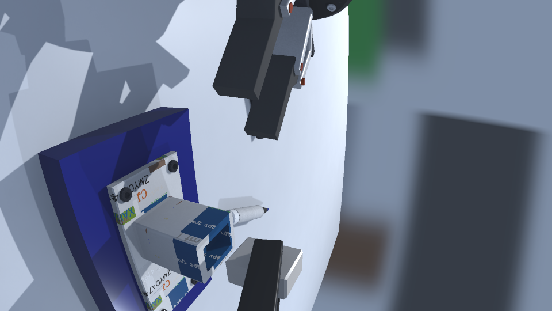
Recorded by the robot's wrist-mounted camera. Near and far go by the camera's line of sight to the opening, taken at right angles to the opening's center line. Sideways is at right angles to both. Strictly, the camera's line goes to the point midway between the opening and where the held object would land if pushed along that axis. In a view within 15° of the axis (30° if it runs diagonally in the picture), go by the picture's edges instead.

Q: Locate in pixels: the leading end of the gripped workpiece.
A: (237, 258)

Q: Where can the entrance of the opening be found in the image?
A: (218, 246)

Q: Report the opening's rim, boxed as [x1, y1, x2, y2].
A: [203, 222, 230, 272]

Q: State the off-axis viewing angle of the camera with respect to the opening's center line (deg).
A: 63 deg

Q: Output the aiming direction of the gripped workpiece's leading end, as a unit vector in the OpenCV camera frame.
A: [-0.92, -0.12, 0.38]

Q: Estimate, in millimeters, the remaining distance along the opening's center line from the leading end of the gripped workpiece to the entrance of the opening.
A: 10.7 mm

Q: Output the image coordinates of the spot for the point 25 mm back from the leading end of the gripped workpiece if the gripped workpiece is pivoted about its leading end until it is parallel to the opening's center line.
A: (294, 274)

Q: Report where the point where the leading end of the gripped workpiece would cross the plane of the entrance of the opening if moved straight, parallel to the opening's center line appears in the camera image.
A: (215, 251)

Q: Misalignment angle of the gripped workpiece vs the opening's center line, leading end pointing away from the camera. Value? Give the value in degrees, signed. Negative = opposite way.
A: 2

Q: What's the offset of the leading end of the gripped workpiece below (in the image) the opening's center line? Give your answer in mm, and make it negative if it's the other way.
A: 2.4
